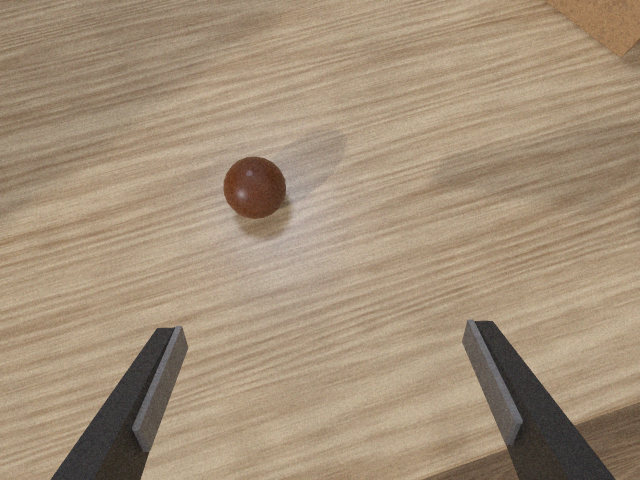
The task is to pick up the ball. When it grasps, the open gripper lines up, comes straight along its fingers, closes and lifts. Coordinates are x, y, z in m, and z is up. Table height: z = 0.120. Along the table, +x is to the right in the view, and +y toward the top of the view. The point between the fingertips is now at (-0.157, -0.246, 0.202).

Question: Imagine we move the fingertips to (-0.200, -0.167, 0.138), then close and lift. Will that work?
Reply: Yes
